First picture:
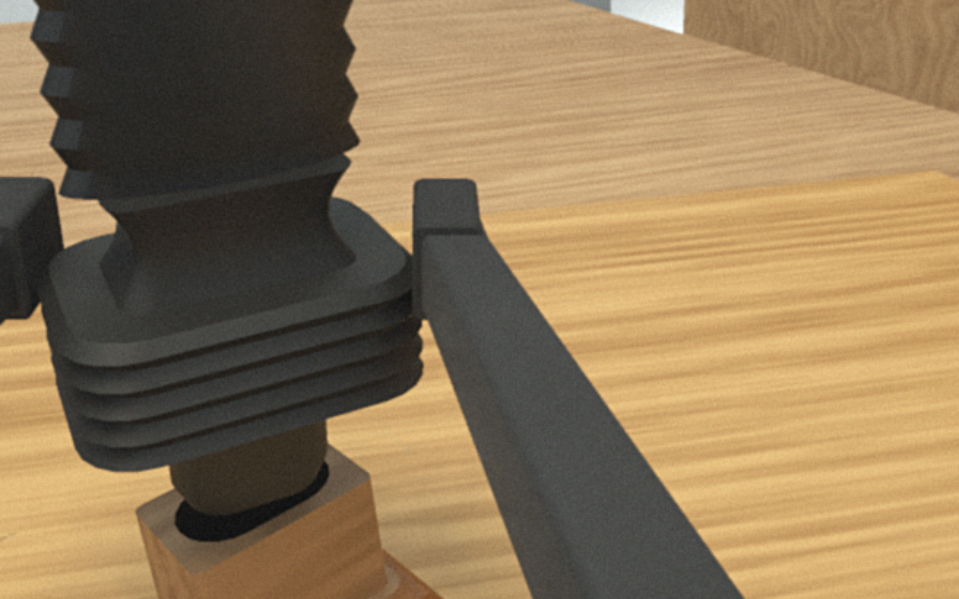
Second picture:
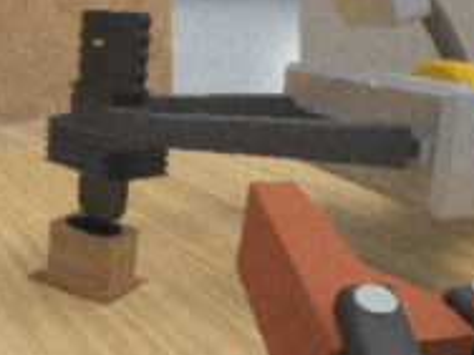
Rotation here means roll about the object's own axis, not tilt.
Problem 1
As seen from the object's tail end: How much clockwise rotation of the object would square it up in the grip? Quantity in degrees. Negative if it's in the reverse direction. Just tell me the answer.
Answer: 25.6
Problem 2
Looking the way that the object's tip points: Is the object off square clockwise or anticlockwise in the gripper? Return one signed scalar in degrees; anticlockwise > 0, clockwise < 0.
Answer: 25.6
